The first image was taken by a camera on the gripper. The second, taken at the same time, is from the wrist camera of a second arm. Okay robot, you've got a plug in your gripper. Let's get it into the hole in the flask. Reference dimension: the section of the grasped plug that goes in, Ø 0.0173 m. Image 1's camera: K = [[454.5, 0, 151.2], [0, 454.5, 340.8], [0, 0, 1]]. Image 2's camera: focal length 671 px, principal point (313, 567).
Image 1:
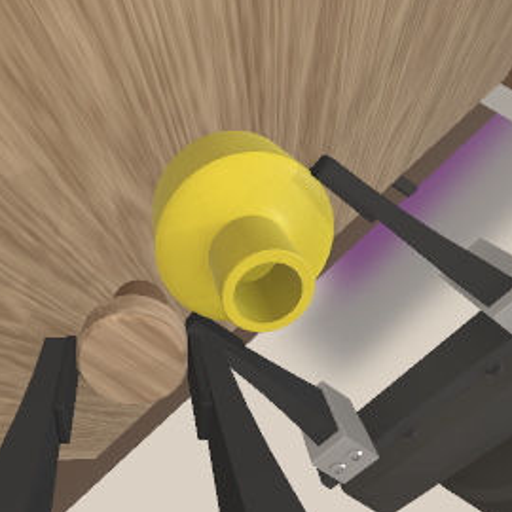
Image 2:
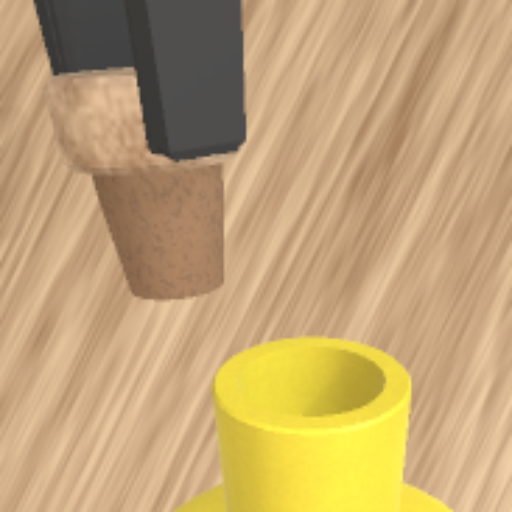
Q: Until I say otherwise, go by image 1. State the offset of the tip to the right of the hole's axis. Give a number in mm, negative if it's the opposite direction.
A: -32.7
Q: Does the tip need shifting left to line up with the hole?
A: No
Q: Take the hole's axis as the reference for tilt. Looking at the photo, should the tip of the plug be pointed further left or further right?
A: It should be pointed further left.
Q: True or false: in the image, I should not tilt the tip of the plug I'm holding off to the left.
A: False
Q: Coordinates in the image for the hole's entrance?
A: (267, 294)
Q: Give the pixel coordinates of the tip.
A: (139, 304)
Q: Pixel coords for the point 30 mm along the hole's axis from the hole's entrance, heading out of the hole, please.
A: (302, 362)
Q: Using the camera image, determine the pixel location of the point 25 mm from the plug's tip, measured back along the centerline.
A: (131, 361)
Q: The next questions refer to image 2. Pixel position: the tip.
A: (177, 285)
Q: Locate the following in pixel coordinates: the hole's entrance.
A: (311, 378)
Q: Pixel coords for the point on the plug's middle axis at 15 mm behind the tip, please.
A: (157, 170)
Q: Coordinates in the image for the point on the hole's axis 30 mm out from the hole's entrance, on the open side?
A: (310, 77)
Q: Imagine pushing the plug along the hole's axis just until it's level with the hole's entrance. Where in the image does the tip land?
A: (179, 295)
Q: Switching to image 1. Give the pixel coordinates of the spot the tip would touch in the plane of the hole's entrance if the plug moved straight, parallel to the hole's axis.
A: (139, 301)
